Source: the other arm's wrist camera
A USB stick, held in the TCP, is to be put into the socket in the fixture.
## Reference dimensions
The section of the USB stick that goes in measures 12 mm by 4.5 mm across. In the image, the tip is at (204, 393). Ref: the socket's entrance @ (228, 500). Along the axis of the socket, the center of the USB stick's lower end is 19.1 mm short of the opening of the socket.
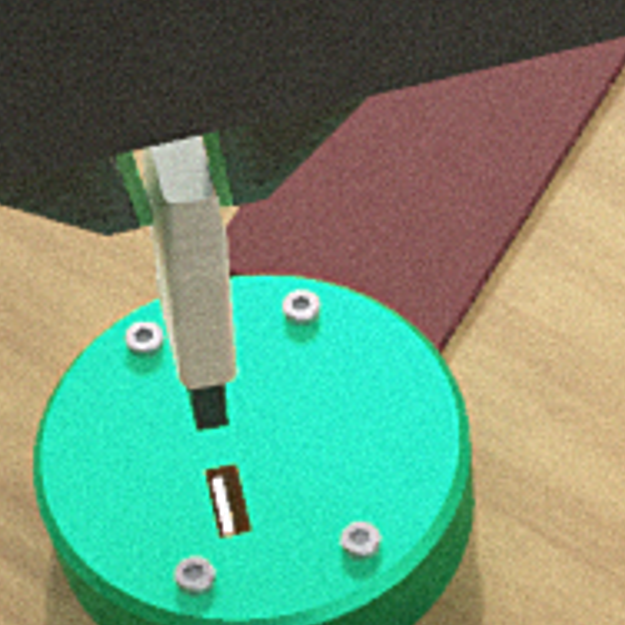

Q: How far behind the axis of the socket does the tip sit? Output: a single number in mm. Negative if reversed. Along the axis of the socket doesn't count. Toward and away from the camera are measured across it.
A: 4.0

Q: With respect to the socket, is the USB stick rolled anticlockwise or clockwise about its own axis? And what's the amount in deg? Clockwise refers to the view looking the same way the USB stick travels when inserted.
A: 1° anticlockwise

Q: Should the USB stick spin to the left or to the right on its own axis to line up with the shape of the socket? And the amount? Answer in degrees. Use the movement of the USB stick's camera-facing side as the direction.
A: 1° left

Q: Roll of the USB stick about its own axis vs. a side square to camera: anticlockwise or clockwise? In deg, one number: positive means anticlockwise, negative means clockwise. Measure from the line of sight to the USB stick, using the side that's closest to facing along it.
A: 7

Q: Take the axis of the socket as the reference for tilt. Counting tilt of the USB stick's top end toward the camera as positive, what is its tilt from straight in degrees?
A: 4°

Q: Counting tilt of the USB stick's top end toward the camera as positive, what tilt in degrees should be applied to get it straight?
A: -4°
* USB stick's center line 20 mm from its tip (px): (194, 299)
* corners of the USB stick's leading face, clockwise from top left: (178, 360), (211, 355), (229, 427), (196, 433)
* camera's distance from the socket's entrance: 30.0 cm
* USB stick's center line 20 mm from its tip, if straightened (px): (178, 294)
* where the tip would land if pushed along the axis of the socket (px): (225, 477)
